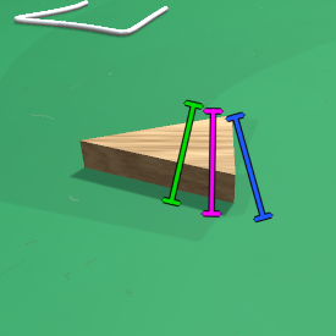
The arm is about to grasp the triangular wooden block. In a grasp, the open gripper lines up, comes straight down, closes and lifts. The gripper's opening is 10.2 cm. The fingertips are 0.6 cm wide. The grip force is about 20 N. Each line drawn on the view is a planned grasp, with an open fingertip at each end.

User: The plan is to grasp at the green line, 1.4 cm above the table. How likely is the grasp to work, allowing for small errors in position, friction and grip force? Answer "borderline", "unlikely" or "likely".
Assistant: likely
